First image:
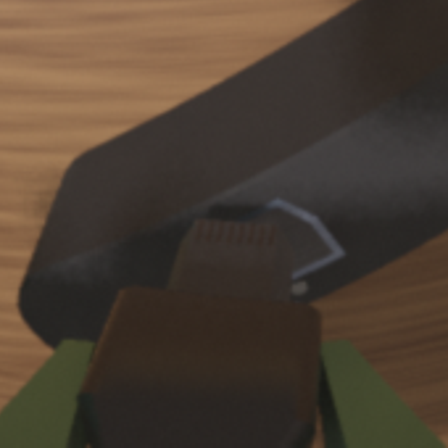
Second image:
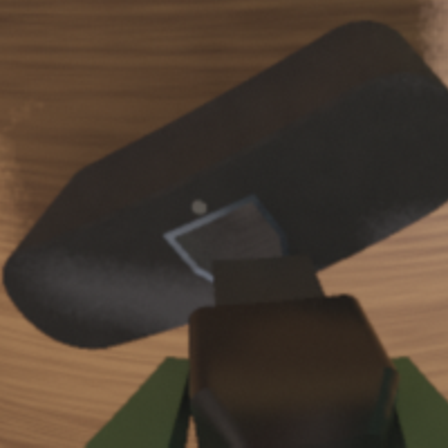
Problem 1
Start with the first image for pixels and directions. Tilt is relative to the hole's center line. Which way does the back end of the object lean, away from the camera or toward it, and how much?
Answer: Away from the camera, 4 degrees.
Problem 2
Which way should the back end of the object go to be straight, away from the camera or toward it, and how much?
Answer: Toward the camera, 4 degrees.
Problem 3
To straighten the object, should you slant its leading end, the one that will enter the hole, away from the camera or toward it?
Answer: away
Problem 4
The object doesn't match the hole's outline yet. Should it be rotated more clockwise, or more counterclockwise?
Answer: It should be rotated more counterclockwise.
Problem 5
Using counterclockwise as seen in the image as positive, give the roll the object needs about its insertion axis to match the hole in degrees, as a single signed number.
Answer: 32
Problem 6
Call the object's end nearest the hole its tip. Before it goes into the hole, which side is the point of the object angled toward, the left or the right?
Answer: It's angled toward the right.
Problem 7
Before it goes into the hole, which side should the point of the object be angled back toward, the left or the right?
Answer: It should be angled back toward the left.
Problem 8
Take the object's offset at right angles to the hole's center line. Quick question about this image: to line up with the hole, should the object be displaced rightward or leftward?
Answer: It should be displaced rightward.
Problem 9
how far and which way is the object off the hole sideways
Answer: 4 mm left
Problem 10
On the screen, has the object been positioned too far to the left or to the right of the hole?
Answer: It has been positioned too far to the left.
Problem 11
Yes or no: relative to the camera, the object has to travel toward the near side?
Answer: No
